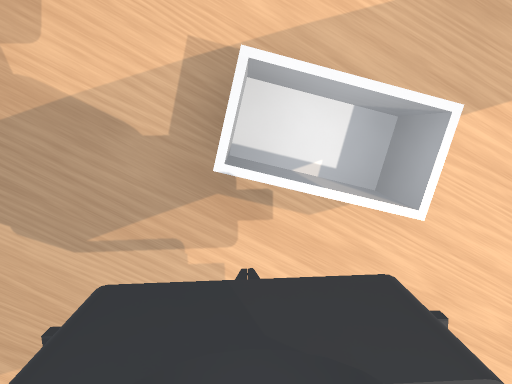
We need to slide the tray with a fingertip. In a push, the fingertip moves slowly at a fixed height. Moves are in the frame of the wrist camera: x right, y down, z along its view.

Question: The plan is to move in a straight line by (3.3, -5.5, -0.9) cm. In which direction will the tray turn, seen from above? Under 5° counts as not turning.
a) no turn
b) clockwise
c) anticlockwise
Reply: a
